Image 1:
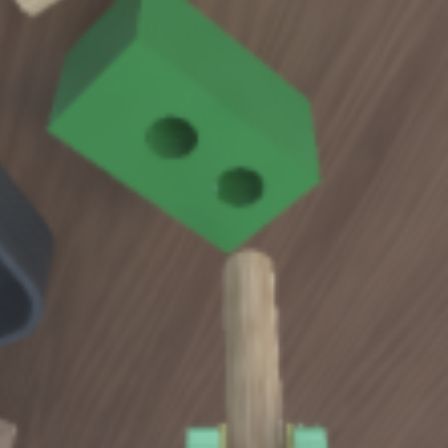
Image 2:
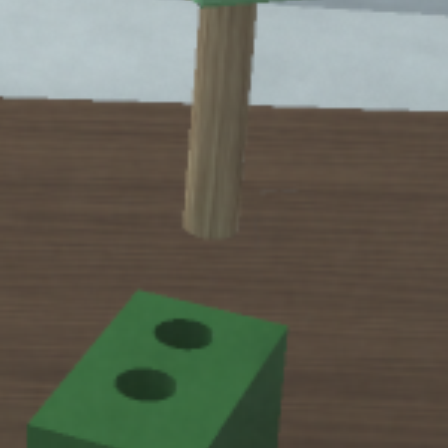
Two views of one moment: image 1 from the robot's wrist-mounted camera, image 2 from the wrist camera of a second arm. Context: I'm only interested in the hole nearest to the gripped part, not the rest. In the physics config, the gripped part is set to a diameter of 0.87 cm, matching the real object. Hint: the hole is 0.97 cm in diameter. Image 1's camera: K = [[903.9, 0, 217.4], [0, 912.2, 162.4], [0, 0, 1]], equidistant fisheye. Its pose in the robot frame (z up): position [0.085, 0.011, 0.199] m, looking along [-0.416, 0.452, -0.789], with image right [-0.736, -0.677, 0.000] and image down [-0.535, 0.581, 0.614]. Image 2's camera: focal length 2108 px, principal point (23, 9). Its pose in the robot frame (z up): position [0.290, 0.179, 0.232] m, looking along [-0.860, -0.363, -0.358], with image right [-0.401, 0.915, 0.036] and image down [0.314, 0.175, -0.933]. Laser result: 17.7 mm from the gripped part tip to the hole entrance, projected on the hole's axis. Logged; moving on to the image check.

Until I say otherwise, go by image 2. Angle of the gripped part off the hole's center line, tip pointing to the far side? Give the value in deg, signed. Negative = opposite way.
0
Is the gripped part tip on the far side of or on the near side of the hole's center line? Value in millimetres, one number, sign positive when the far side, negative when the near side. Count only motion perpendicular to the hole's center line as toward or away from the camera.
3.0
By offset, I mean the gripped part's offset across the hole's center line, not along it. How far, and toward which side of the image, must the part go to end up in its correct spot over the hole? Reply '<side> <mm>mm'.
left 3.0mm
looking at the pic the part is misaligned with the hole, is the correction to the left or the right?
to the left
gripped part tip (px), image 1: (248, 268)
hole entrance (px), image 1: (239, 187)
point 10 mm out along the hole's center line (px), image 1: (240, 222)
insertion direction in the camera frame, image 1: [0.00, -0.61, 0.79]
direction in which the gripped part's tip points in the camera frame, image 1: [0.00, -0.62, 0.79]
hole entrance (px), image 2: (184, 334)
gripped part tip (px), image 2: (211, 226)
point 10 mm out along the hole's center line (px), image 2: (188, 277)
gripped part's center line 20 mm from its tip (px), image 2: (220, 109)
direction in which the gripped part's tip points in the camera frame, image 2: [-0.04, 0.93, 0.36]
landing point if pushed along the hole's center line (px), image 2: (203, 326)
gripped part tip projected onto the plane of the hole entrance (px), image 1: (246, 203)
